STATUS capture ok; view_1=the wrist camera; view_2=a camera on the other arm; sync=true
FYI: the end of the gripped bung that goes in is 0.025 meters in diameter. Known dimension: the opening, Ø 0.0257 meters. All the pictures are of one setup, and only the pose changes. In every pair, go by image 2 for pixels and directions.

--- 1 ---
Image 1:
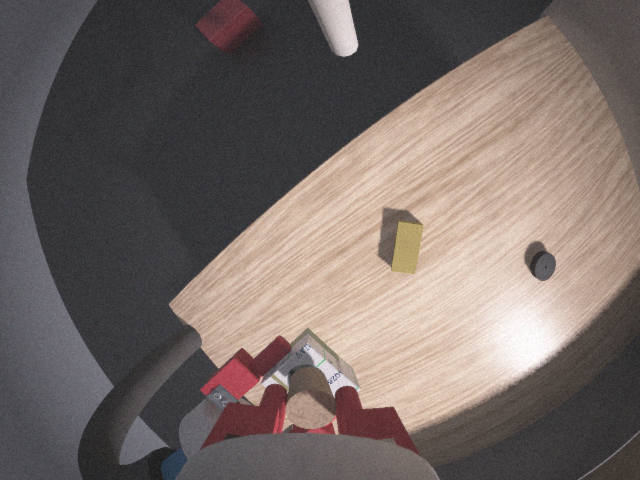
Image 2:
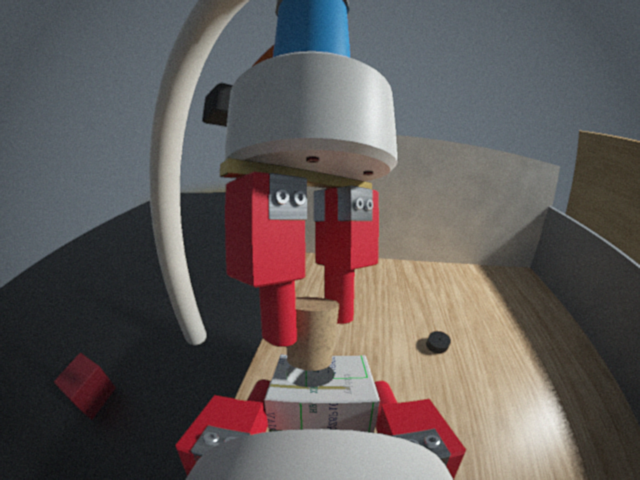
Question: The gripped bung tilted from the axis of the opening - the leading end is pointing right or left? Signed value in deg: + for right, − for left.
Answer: -2.2
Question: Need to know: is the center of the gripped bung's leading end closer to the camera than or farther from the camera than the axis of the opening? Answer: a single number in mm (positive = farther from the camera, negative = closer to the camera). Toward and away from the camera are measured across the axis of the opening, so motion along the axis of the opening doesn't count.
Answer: 3.2
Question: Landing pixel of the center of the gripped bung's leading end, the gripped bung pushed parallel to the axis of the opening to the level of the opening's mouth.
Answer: (309, 370)

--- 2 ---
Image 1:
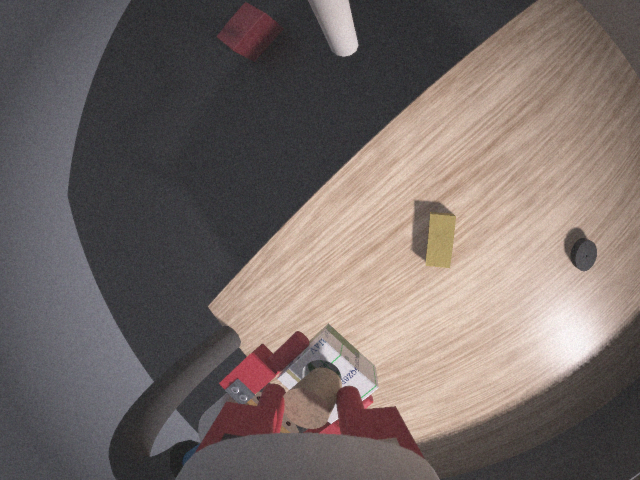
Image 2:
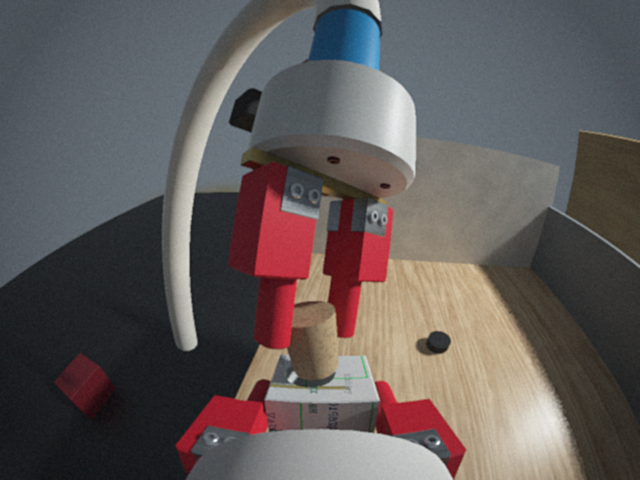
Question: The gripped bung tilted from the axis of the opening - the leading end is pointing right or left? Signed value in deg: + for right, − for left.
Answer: 8.5
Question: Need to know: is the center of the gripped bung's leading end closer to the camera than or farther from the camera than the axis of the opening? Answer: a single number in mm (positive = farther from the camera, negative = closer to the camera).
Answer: 0.3
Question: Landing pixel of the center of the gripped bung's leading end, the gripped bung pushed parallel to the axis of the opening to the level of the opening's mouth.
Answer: (315, 373)

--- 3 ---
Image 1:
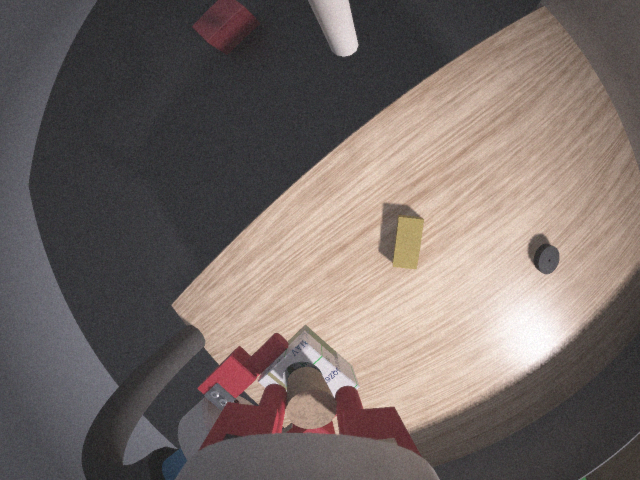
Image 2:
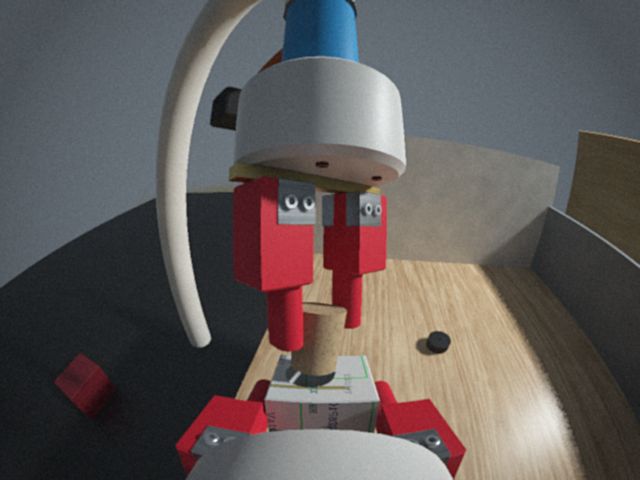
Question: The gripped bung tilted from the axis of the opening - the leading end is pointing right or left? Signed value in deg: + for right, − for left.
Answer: -5.8
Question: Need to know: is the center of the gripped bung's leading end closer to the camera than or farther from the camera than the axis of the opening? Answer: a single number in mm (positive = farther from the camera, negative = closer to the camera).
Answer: 1.0
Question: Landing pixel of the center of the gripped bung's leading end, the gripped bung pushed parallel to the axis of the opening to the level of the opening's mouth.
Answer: (313, 372)

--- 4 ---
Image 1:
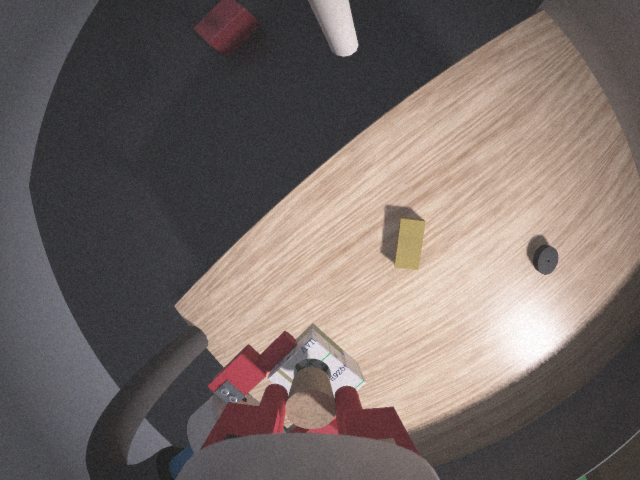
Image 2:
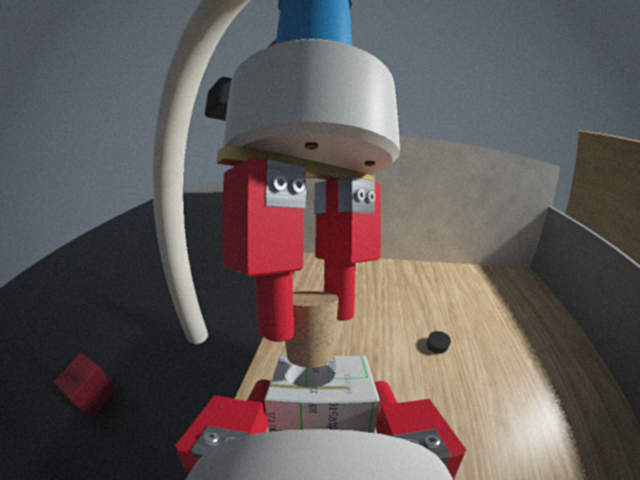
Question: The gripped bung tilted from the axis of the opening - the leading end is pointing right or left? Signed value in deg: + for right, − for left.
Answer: 0.0
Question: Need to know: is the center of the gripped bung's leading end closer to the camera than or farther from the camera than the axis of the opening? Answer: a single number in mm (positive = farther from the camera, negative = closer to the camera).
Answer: 0.0
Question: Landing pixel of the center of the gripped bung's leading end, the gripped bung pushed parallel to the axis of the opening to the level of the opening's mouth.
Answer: (310, 373)
